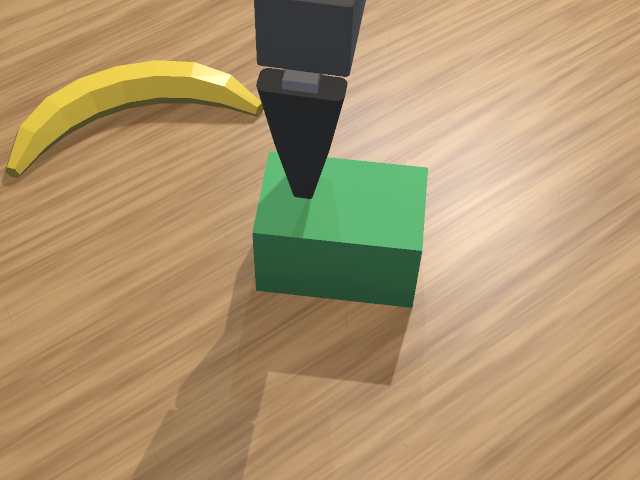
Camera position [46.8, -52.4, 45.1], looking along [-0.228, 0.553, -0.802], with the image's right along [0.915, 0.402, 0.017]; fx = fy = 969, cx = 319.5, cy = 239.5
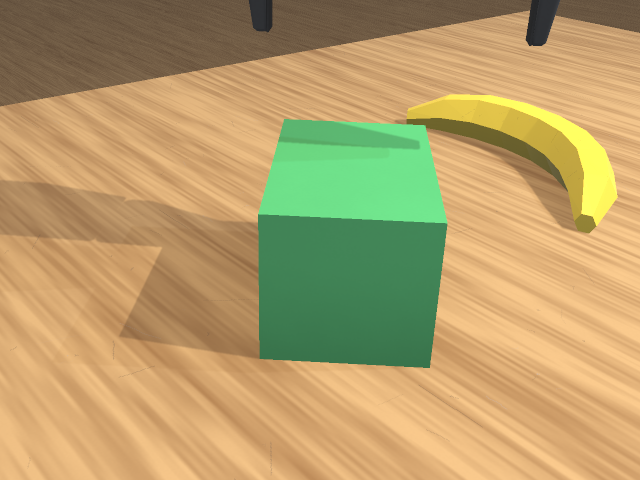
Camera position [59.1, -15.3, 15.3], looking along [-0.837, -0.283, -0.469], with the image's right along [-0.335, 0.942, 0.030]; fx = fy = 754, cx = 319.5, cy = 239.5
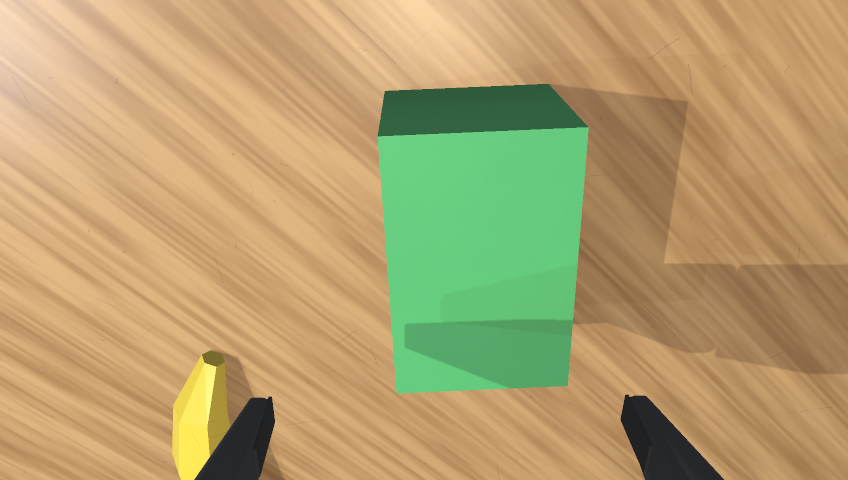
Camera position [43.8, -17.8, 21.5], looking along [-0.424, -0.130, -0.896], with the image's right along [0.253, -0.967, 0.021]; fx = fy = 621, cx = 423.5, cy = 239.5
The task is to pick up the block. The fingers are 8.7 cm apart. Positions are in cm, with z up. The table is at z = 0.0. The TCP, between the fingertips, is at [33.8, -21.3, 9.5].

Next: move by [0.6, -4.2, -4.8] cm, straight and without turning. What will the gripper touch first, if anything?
The block
